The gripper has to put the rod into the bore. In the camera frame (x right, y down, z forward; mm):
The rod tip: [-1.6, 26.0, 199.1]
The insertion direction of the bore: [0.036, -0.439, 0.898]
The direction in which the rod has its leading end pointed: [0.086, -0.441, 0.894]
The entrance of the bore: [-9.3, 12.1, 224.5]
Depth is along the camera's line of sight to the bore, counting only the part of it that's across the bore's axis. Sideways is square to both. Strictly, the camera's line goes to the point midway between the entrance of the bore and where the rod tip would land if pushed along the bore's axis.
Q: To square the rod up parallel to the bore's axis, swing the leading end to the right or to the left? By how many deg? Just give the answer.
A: Left, 3°

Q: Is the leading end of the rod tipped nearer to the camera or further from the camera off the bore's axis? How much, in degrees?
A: 0°

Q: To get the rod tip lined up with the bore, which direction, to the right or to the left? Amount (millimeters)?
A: Left, 8.8 mm

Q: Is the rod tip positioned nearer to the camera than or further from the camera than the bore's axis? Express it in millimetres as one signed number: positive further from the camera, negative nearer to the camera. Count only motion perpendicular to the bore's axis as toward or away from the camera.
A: 0.3
